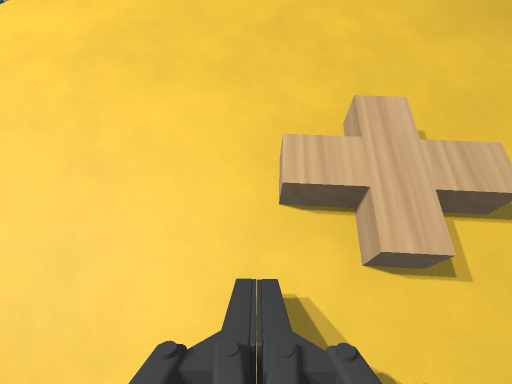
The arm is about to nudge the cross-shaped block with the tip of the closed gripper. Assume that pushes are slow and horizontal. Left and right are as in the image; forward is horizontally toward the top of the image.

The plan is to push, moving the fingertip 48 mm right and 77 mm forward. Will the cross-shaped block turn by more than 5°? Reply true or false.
true
